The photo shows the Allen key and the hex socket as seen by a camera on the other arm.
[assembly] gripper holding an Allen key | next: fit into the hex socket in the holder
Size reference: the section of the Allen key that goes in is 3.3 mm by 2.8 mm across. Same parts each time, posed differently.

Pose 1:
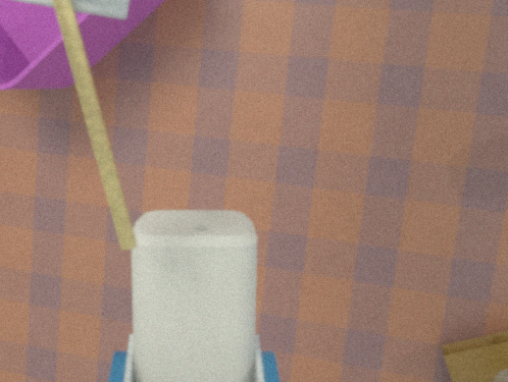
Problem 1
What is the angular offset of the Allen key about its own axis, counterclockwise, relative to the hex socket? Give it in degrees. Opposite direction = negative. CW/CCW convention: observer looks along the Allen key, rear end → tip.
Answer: 0
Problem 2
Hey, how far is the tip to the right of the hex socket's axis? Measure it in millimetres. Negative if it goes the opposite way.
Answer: -14.2
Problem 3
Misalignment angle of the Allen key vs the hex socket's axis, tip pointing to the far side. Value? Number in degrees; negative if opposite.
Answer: 4
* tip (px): (129, 246)

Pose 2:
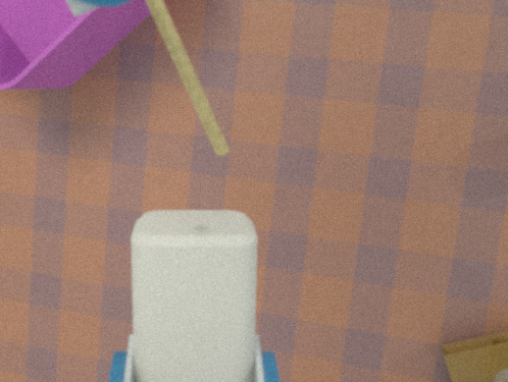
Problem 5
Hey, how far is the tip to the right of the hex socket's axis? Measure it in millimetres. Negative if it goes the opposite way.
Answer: 4.6
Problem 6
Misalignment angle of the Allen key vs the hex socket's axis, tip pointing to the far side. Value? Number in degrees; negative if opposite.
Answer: 23
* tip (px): (223, 152)

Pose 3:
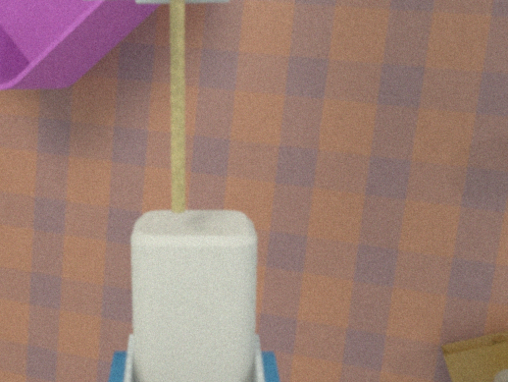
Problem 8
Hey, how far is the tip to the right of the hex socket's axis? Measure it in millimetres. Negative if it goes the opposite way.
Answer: -4.8
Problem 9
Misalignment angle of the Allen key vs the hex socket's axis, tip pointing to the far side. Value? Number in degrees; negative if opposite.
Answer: 0
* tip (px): (178, 211)

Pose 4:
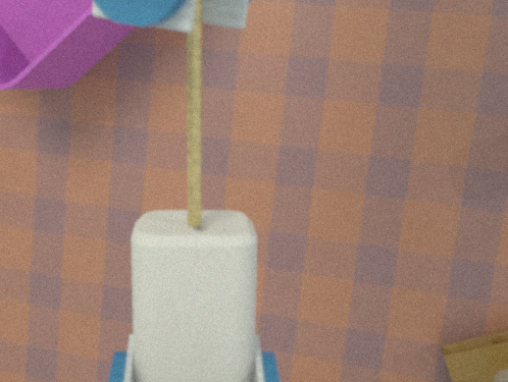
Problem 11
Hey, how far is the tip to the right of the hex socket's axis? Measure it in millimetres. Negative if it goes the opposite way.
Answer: -1.4
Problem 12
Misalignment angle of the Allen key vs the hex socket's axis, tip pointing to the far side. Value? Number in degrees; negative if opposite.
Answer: 2
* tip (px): (194, 225)

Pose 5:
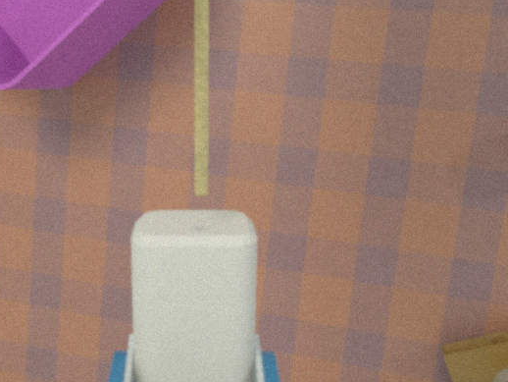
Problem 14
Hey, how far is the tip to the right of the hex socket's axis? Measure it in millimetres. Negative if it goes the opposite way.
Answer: 0.0
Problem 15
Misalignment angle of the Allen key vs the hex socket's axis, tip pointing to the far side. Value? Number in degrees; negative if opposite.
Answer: 0
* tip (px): (201, 193)

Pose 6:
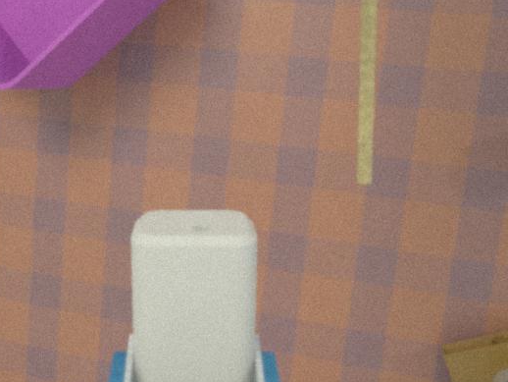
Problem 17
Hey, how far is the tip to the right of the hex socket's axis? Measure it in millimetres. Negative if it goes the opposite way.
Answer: 34.0
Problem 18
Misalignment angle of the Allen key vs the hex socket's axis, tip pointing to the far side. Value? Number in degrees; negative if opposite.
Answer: 5
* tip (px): (364, 182)

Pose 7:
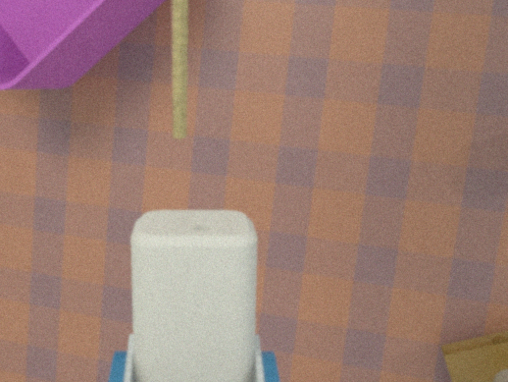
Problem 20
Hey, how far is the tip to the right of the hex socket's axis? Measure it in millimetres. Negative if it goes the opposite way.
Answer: -4.6
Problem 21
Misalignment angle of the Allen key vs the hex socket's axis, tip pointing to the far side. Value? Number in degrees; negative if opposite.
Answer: 19
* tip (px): (179, 136)
